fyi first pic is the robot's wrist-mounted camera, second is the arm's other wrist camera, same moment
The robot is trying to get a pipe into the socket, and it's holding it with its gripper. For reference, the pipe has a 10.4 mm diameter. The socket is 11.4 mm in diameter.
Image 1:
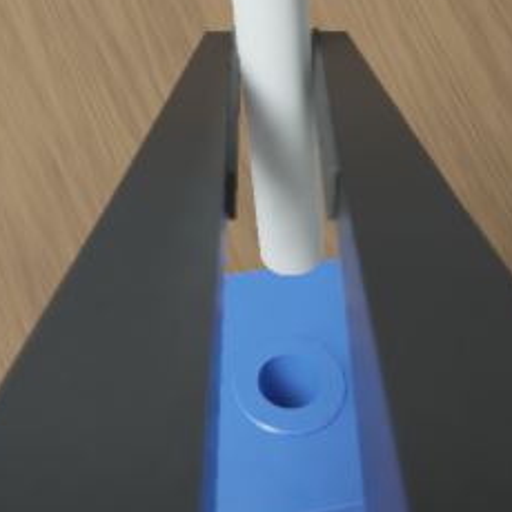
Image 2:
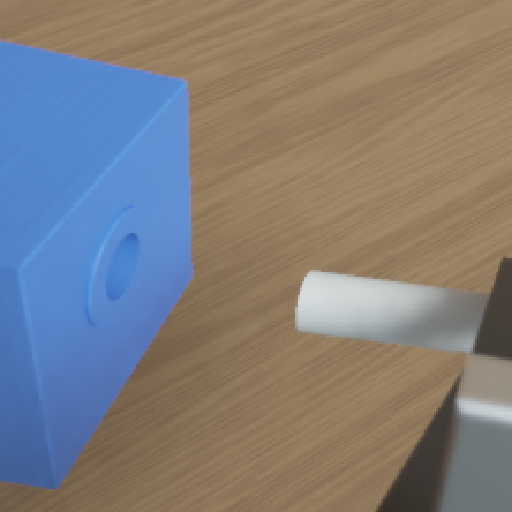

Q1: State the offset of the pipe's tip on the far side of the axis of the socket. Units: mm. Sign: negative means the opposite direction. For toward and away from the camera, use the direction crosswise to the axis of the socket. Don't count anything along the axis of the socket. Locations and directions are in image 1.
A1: 0.0
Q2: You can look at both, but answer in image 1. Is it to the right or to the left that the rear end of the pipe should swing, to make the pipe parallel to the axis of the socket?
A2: Right
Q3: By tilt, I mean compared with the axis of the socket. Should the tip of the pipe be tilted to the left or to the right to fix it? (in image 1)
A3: The tip should be tilted to the left.
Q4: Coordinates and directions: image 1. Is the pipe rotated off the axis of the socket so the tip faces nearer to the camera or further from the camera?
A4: Further
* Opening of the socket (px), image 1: [289, 380]
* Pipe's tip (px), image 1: [292, 250]
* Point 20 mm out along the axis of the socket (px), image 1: [291, 296]
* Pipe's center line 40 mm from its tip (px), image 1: [273, 40]
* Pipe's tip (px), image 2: [306, 300]
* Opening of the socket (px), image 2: [123, 266]
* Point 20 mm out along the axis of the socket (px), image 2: [245, 289]
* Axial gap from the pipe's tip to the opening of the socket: 30.1 mm
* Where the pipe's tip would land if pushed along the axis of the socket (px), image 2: [123, 266]
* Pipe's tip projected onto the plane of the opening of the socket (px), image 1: [289, 380]
